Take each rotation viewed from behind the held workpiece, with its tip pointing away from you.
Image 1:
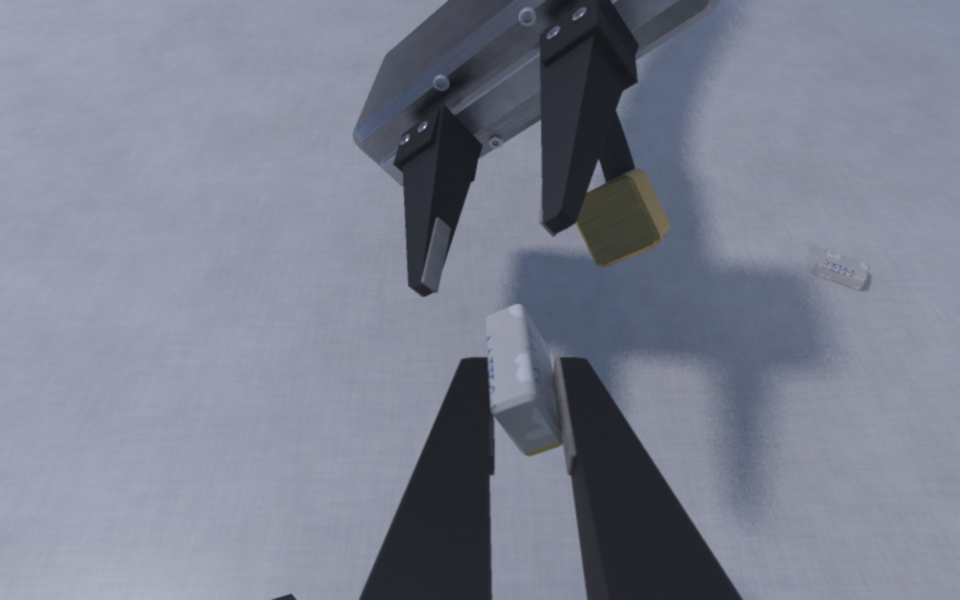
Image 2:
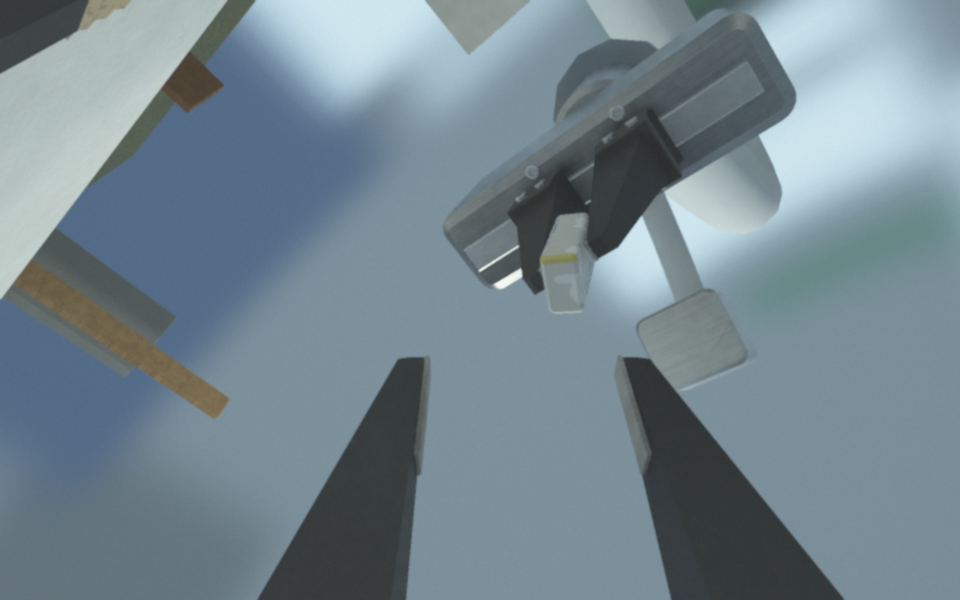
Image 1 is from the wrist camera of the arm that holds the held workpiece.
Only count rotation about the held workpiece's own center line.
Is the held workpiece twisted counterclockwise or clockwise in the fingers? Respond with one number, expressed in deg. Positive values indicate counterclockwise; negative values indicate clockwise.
27.0
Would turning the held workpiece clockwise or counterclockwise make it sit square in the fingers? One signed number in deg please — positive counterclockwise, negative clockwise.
-27.0
